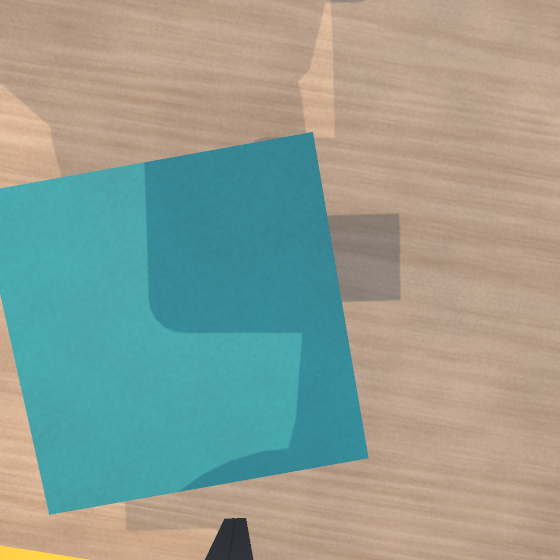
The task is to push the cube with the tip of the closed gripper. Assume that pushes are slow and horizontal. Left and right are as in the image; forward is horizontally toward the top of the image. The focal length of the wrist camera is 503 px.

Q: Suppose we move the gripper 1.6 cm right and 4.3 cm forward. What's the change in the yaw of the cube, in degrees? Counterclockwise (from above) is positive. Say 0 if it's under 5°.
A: 32
